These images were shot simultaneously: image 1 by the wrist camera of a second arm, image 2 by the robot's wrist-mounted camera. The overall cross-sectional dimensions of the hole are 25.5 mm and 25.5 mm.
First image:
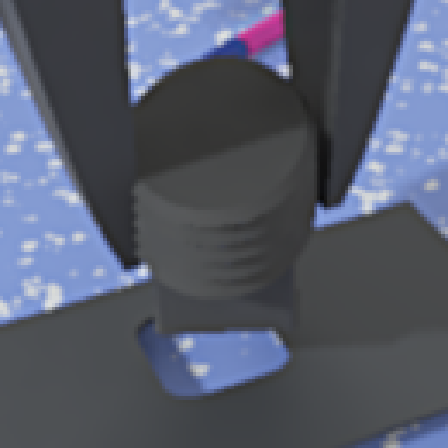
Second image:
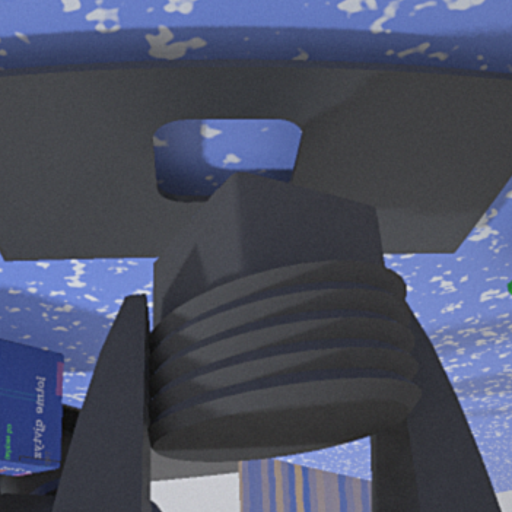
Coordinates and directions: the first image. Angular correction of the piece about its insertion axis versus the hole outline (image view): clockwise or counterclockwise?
counterclockwise
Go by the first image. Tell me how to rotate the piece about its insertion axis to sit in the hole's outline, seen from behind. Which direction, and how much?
Counterclockwise, 24 degrees
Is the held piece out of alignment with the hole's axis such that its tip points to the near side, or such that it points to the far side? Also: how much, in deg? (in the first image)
far side, 1°
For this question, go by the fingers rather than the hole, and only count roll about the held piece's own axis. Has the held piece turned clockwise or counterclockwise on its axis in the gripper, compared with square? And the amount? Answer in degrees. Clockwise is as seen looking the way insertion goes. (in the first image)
clockwise, 24°
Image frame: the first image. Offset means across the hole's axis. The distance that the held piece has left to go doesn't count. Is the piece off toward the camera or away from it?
away
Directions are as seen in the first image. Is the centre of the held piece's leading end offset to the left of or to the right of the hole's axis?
right
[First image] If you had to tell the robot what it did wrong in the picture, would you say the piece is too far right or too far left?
I'd say it's too far right.
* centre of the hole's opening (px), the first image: x=211, y=342
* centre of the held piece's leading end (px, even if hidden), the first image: x=230, y=301
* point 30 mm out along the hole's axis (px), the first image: x=200, y=217
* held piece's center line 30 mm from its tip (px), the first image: x=220, y=172
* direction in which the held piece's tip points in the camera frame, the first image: [0.04, 0.82, 0.58]
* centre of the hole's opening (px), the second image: x=226, y=164
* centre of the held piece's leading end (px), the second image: x=255, y=205
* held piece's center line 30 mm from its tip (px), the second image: x=266, y=374
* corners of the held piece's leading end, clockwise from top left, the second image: x=235, y=170, x=321, y=192, x=272, y=235, x=192, y=218
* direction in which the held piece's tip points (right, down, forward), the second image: [-0.01, -0.92, 0.40]
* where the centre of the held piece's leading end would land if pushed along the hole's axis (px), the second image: x=251, y=164
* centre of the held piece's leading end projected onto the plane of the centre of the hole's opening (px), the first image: x=233, y=336
